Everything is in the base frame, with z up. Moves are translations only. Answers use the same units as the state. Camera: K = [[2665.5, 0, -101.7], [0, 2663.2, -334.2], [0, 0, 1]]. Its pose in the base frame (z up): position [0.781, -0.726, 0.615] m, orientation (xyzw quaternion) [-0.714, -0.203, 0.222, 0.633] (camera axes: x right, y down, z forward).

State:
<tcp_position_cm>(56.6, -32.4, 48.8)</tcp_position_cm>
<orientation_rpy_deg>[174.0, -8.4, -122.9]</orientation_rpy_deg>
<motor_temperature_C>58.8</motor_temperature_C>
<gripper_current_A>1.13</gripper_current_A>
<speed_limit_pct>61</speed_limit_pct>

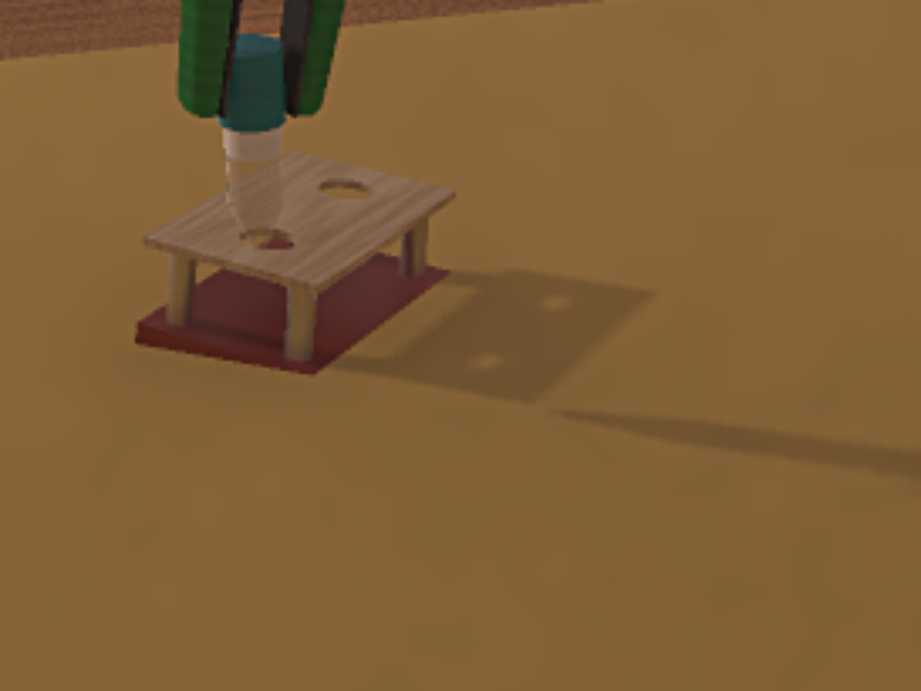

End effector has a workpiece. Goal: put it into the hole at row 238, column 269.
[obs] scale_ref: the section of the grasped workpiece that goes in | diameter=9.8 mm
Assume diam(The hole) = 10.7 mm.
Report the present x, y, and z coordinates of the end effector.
(56.6, -32.4, 48.8)
